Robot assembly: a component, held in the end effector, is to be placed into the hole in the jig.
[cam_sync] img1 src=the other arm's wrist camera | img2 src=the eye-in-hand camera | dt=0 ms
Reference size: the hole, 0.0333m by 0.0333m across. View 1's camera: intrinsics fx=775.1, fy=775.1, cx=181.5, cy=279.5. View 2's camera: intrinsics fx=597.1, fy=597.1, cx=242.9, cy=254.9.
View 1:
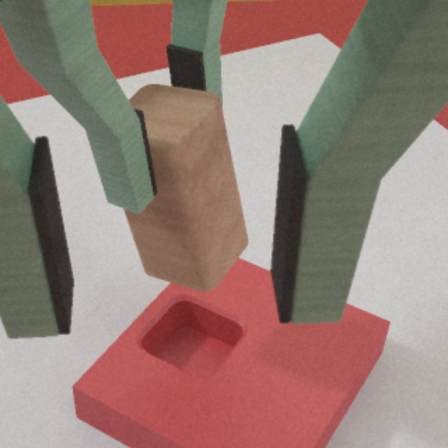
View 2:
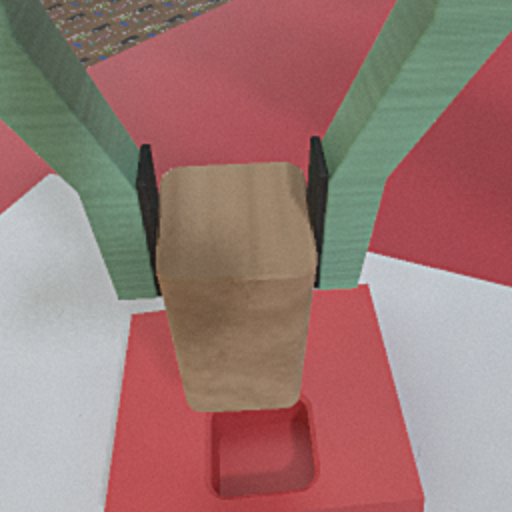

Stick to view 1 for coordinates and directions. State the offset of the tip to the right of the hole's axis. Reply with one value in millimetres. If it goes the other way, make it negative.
1
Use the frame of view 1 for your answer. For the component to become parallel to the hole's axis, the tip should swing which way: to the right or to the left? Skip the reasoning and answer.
Left
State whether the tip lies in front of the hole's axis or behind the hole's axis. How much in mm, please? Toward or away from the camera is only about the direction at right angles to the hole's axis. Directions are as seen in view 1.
In front, 1 mm
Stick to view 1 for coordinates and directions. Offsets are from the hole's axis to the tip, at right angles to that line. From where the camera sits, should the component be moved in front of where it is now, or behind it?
behind
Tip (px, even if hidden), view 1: (196, 256)
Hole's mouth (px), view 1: (192, 334)
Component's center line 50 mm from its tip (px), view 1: (166, 142)
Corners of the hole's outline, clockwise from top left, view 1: (180, 293), (249, 325), (206, 378), (134, 343)
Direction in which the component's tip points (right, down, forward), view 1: [0.21, 0.70, 0.68]
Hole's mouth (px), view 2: (260, 441)
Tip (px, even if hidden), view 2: (241, 359)
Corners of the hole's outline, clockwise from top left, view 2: (210, 403), (305, 392), (317, 485), (209, 496)
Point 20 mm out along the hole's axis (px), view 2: (251, 407)
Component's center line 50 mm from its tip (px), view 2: (235, 250)
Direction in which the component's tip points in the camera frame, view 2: [0.02, 0.60, 0.80]
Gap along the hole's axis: 43 mm
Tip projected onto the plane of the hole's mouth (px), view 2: (261, 438)
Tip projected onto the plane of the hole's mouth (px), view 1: (194, 336)
